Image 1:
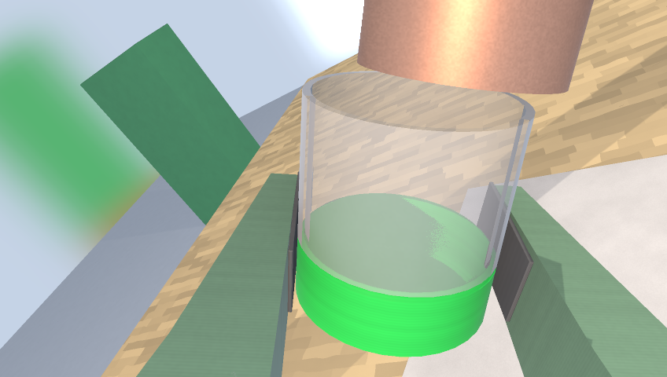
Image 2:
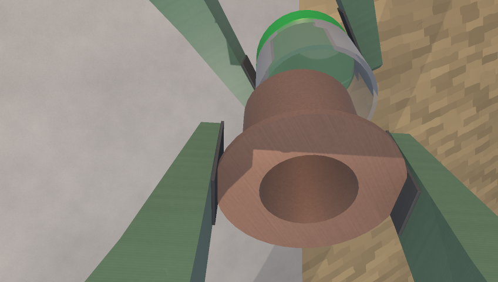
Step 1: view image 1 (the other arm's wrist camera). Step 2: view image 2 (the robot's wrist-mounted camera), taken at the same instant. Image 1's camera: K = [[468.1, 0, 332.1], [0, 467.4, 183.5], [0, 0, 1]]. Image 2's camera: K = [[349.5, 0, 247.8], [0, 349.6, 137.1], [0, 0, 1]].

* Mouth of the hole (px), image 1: (415, 94)
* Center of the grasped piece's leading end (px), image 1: (458, 73)
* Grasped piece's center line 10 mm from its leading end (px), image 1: (470, 11)
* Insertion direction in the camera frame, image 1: [-0.06, 0.90, 0.42]
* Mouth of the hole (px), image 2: (315, 103)
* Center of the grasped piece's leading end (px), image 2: (297, 118)
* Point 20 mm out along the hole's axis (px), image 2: (325, 137)
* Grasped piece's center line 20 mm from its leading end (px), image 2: (303, 159)
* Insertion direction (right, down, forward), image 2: [0.03, -0.55, 0.83]
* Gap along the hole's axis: 4 mm
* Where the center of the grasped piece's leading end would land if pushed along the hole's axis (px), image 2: (296, 111)
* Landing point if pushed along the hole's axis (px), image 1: (453, 97)

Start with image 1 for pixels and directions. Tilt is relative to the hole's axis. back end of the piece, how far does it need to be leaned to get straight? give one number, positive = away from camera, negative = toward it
-4.3°

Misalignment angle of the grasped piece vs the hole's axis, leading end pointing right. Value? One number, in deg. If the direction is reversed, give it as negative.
-1.5

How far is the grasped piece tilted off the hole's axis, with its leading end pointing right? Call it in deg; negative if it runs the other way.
-1.5
